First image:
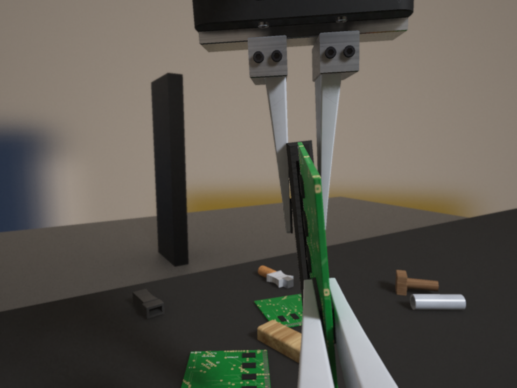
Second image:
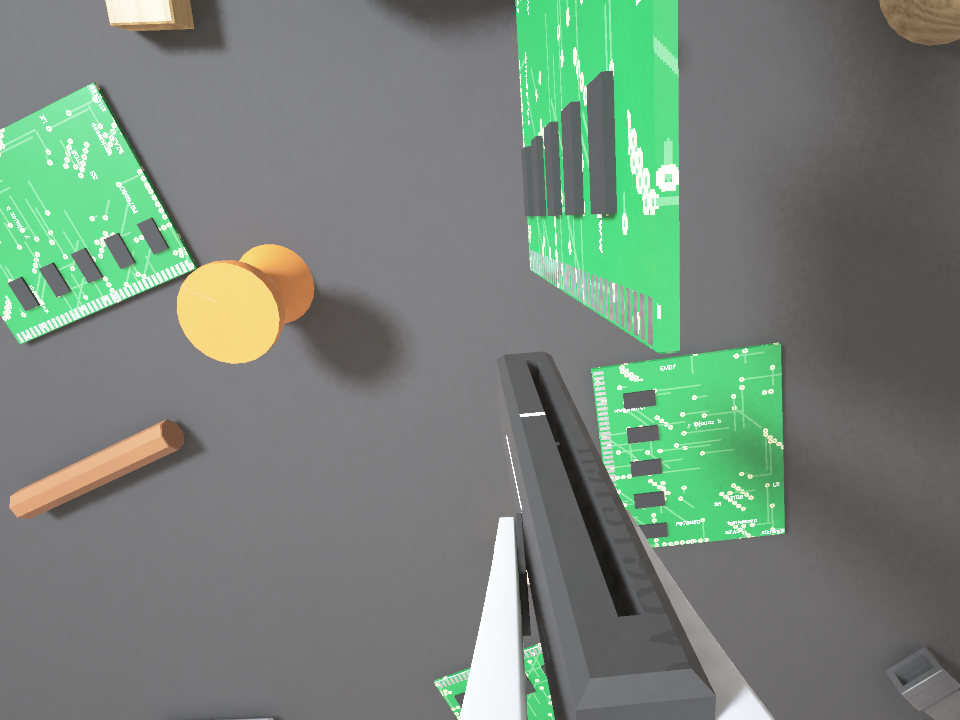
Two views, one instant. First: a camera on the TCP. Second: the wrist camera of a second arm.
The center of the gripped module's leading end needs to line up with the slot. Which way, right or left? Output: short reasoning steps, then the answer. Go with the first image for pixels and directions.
Leading end at [308, 235], slot at [306, 240]
Gap along the axis ≈ 25.7 mm
Pushed straight in, it lands at [304, 222]
Its miss has a component of 2.8 px left
Scale that way ≈ 2.06 px/mm
Offset = 2.8 / 2.06 = 1.4 mm
So: right
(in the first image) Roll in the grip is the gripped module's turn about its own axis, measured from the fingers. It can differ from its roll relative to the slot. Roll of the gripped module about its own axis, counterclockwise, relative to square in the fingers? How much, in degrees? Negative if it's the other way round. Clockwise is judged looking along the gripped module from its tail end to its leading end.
1
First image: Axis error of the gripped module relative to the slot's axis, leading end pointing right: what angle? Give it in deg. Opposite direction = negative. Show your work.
Leading end at [308, 235]
50 mm back along its center line: [322, 302]
If it were straight, that would be at [322, 282]
The difference has a component of 0.9 px right
At about 3.66 px/mm, that's 0.9 / 3.66 = 0.2 mm
Its tail end leans asin(0.2 / 50) = 0° that way
So: 0
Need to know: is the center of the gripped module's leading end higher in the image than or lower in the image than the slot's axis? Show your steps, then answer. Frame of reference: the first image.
Leading end at [308, 235], slot at [306, 240]
Gap along the axis ≈ 25.7 mm
Pushed straight in, it lands at [304, 222]
Its miss has a component of 18.6 px up in the image
Scale that way ≈ 2.0 px/mm
Offset = 18.6 / 2.0 = 9.3 mm
So: higher
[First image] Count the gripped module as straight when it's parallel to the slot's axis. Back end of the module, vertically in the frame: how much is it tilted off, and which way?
7°, down
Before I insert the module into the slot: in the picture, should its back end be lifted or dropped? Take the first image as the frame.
Lifted
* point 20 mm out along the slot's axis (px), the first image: [309, 253]
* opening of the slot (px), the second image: [563, 440]
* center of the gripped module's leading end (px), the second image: [571, 293]
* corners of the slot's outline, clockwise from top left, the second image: [526, 361], [538, 360], [642, 609], [616, 611]
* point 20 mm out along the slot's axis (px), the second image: [559, 317]
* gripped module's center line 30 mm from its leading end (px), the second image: [561, 44]
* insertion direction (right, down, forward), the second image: [0.07, 0.94, 0.33]
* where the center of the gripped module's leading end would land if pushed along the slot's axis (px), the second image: [576, 469]
